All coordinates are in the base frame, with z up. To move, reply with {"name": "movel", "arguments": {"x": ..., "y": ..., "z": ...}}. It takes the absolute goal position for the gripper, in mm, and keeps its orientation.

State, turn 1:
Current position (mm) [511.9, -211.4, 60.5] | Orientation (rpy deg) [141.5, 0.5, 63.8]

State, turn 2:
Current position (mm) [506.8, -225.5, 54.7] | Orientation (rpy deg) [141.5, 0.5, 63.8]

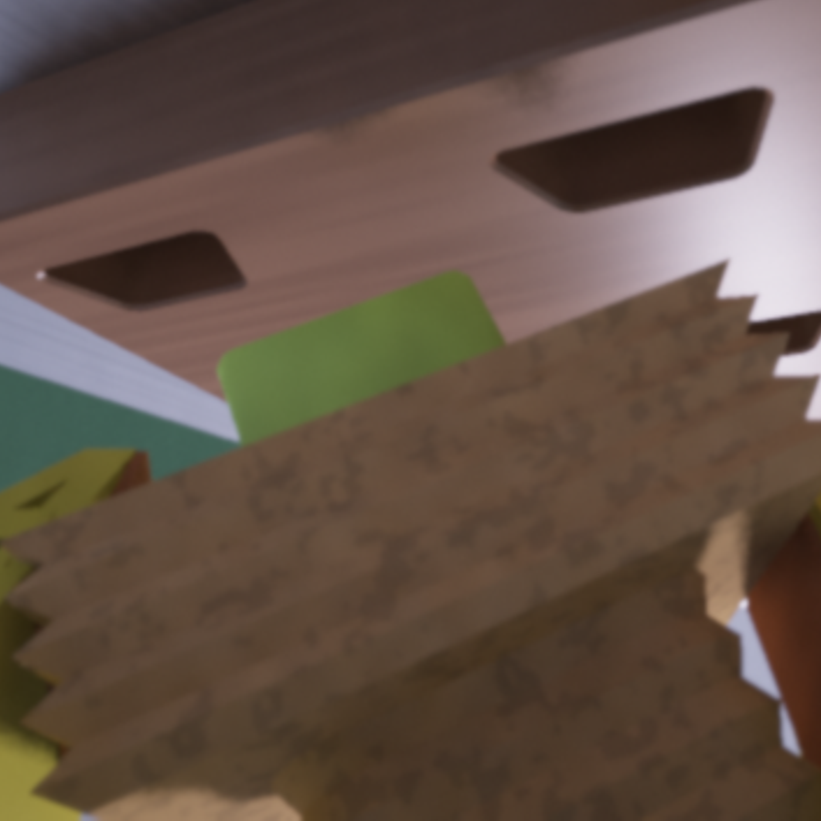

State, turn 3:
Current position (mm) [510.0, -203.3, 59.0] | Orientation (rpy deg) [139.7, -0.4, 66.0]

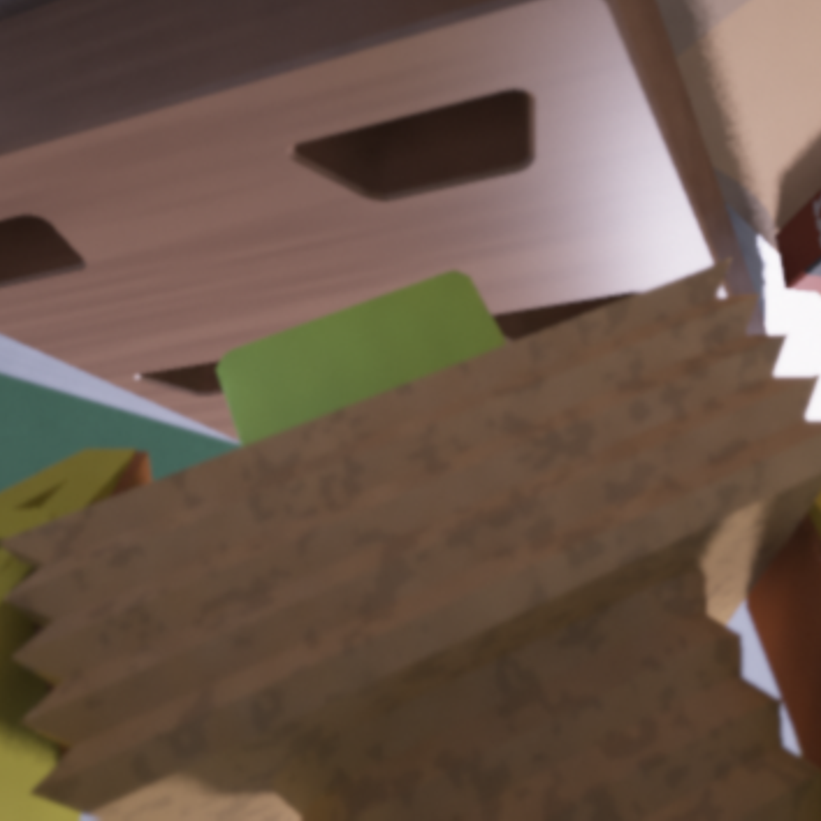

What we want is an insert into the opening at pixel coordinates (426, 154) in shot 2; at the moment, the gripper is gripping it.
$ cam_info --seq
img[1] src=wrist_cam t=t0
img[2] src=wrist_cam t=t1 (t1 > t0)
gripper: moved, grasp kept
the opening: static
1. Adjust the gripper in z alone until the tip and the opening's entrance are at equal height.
{"name": "movel", "arguments": {"x": 510.0, "y": -203.3, "z": 39.9}}

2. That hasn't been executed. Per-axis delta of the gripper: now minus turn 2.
[3.2, 22.2, 4.3]

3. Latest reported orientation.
[139.7, -0.4, 66.0]
